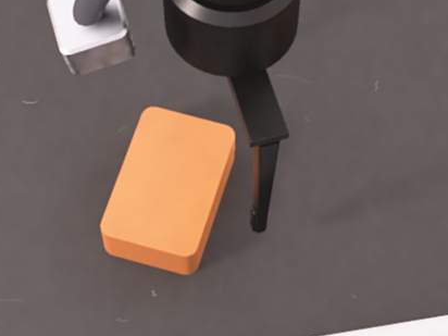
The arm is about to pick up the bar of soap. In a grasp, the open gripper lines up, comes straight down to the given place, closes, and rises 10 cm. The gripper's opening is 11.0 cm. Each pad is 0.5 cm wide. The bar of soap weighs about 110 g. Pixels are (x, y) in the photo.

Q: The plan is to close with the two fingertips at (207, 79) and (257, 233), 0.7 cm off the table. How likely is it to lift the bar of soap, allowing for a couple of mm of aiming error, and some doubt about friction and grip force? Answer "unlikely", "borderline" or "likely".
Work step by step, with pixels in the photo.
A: Way in: clear.
The fingers overlap it by 1.9 cm from their tips.
They only catch its edge, so the first finger pushes it aside.
Answer: unlikely
